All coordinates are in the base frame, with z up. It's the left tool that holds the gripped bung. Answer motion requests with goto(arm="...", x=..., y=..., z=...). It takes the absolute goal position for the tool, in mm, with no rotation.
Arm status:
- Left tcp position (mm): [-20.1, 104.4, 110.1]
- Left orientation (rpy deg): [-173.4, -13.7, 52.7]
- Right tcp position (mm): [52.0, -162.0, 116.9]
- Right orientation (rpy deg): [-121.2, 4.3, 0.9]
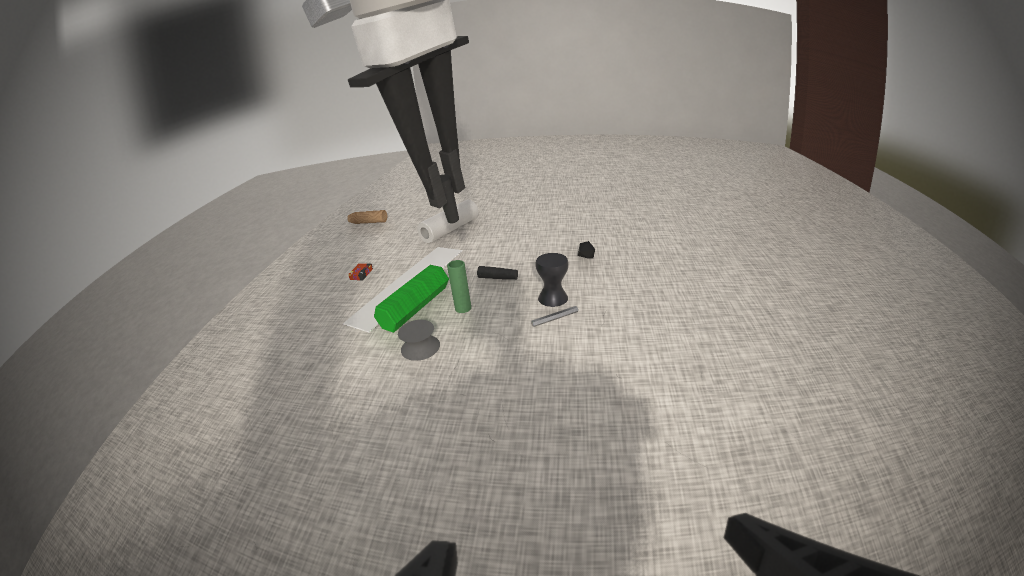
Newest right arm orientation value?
[-121.2, 4.3, 0.9]
